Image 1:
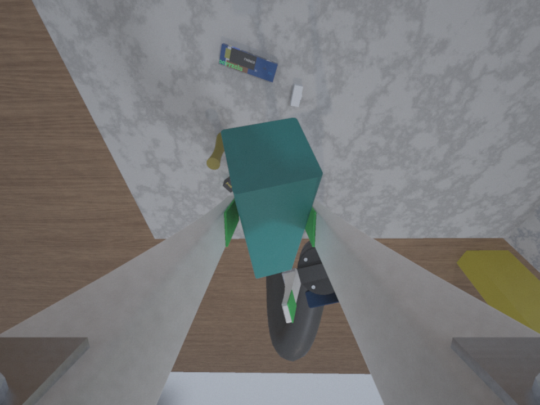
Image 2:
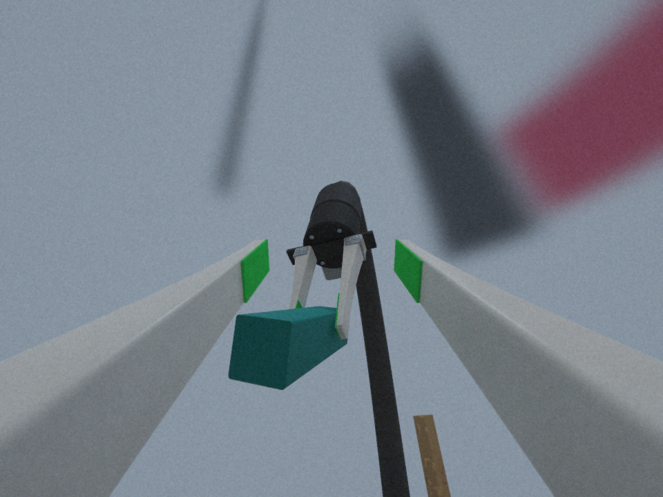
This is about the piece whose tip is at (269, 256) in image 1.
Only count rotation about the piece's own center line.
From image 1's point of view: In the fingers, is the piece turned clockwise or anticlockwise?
Anticlockwise
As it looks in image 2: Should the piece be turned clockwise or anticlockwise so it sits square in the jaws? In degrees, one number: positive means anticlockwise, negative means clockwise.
14
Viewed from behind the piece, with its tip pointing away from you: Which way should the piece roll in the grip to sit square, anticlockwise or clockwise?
Clockwise
